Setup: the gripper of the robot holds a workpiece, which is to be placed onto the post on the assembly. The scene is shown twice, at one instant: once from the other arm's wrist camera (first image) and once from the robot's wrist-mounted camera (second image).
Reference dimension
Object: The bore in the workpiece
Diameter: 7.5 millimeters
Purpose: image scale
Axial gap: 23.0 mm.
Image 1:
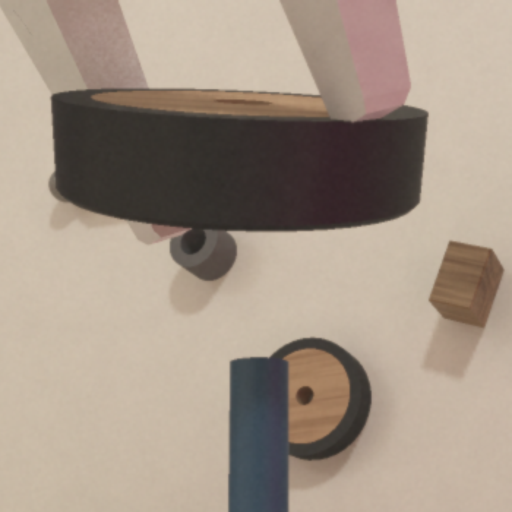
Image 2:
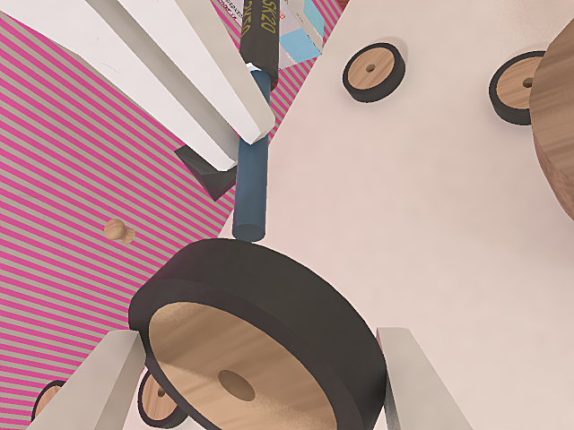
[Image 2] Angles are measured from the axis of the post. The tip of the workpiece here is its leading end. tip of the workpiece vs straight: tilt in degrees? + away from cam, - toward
+14°
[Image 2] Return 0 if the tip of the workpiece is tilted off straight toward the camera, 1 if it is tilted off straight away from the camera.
1
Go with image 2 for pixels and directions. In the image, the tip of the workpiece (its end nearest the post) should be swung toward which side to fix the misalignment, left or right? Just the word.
left
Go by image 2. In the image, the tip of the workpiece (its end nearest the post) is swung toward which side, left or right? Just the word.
right
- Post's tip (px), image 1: (259, 362)
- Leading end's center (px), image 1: (241, 193)
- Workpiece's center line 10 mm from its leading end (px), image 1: (243, 114)
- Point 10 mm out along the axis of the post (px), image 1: (259, 281)
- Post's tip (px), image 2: (248, 233)
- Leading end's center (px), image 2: (269, 337)
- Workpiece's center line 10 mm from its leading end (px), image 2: (241, 379)
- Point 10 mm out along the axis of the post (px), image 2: (246, 275)
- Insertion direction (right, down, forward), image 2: [0.00, -0.81, 0.59]
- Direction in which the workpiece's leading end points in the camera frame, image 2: [0.47, -0.55, 0.70]
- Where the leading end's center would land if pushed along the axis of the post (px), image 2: (272, 233)
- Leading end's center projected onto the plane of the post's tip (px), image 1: (239, 368)
